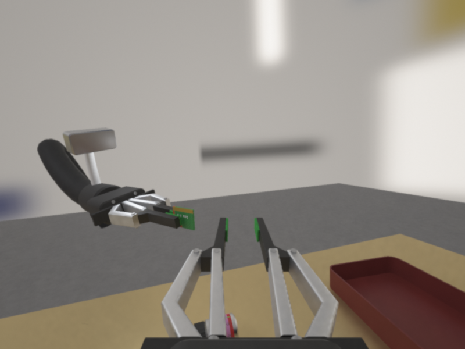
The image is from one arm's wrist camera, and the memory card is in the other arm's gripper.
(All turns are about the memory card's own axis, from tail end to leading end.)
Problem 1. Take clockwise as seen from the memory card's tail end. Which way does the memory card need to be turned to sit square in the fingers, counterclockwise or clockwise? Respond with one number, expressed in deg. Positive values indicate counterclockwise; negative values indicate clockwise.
-10.7
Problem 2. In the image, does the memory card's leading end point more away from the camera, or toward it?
toward
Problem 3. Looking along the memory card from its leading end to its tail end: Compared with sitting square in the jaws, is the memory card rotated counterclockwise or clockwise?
clockwise
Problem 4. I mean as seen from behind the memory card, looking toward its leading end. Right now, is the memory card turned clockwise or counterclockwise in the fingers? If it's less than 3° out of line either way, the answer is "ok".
counterclockwise
